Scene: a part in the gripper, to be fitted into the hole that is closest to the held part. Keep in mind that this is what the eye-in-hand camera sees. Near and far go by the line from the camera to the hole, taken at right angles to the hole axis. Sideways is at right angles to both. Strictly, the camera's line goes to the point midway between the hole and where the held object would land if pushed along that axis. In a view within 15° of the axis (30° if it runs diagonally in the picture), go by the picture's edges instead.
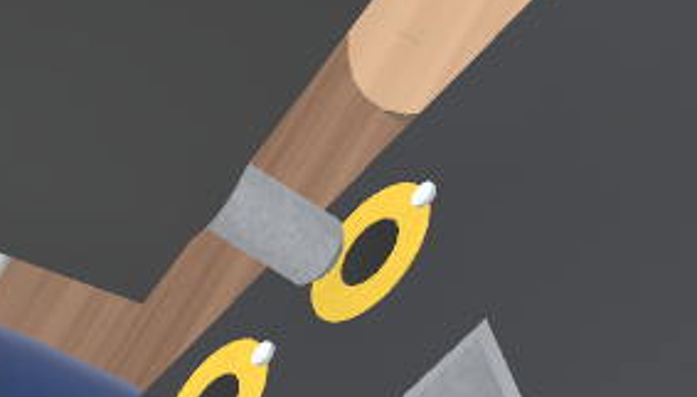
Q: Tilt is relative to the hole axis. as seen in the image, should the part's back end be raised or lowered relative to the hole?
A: it should be raised.

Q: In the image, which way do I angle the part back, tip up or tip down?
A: Tip down

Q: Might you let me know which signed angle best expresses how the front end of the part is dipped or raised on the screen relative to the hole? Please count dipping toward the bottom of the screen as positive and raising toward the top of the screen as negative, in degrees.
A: -3°

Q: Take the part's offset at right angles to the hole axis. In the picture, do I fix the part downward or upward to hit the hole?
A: Fix it upward in the picture.

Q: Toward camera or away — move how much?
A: 2 mm toward the camera.

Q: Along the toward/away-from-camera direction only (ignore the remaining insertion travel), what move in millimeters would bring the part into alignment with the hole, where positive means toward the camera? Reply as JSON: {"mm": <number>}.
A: {"mm": 2}

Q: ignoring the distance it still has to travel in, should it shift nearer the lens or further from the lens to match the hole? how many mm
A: nearer the lens, 2 mm
